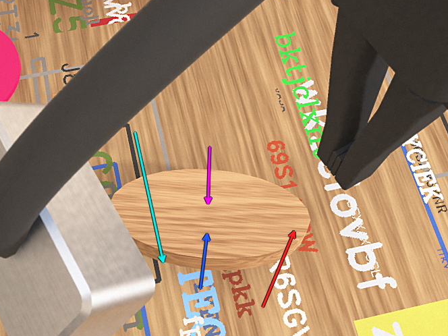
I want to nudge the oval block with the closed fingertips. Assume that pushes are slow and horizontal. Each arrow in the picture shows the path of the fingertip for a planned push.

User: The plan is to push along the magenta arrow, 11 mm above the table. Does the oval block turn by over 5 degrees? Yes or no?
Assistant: No
